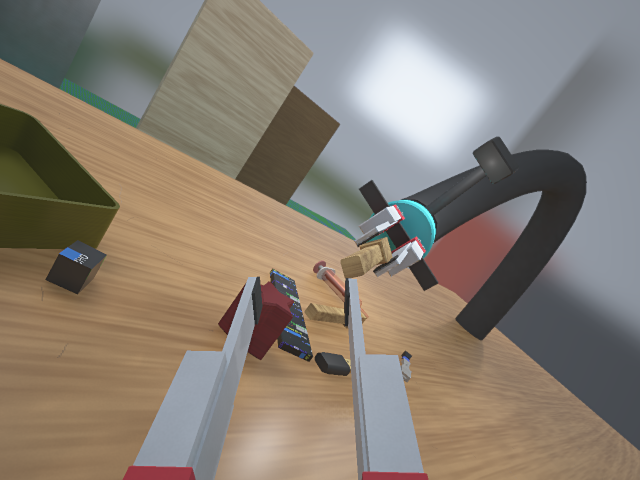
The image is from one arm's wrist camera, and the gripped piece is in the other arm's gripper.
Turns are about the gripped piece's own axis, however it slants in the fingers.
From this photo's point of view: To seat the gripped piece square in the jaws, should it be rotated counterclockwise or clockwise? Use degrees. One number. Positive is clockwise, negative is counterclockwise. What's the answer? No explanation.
-17
